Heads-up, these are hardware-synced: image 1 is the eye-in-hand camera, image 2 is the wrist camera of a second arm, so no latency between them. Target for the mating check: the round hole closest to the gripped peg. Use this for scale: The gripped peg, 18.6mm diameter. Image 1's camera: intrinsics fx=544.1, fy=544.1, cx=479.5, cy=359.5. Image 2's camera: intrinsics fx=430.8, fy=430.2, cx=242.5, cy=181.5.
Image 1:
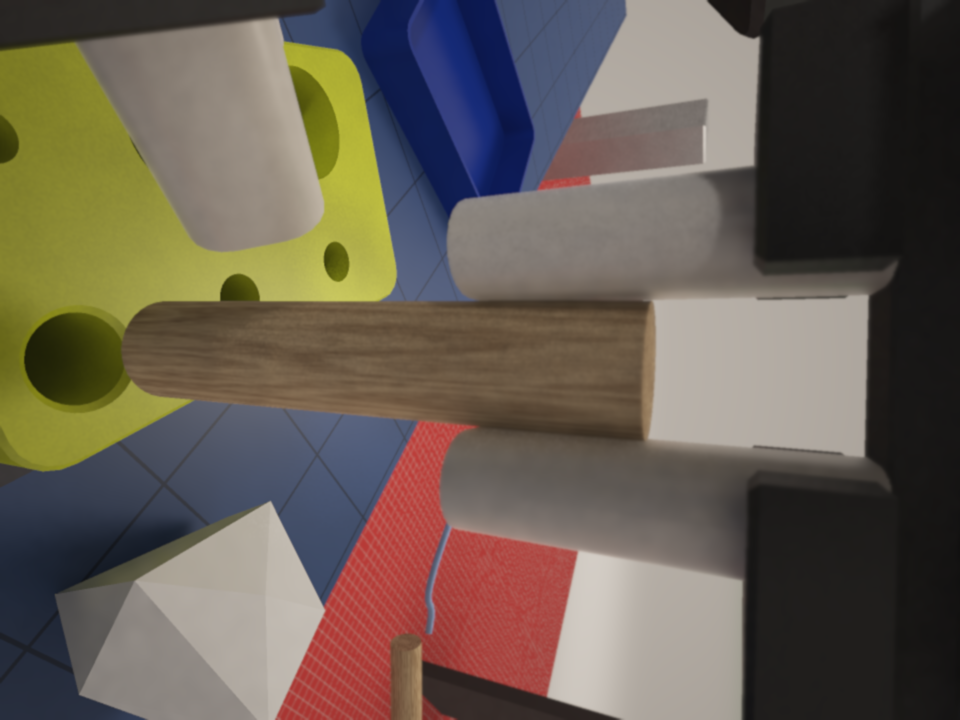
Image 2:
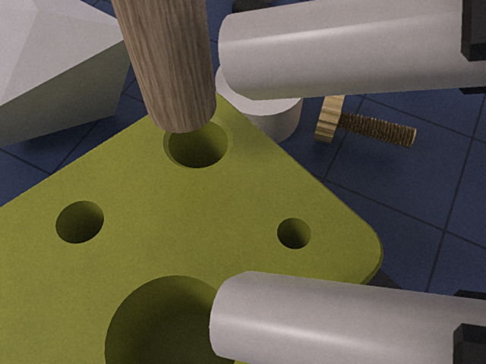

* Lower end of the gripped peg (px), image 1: (168, 349)
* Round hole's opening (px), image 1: (82, 359)
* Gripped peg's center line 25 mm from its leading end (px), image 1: (268, 353)
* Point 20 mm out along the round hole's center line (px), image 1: (147, 362)
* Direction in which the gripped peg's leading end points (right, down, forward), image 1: [-0.93, -0.04, 0.38]
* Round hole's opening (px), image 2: (197, 140)
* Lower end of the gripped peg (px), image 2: (182, 105)
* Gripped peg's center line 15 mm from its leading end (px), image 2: (173, 64)
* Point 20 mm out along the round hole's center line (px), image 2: (192, 97)
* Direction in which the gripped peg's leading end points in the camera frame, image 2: [0.02, 0.50, 0.86]
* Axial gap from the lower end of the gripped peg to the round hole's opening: 20.9 mm
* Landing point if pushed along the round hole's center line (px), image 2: (189, 149)
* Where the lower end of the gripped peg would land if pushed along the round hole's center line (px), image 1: (101, 346)
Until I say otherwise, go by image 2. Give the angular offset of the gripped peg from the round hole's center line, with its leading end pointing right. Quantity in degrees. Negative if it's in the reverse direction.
+2
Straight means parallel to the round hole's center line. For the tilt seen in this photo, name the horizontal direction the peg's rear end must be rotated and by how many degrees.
Right, 2°
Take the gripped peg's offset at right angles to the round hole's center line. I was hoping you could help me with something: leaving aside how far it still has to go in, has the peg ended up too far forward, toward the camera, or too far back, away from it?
forward
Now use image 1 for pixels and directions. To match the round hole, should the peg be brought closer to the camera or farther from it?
Closer
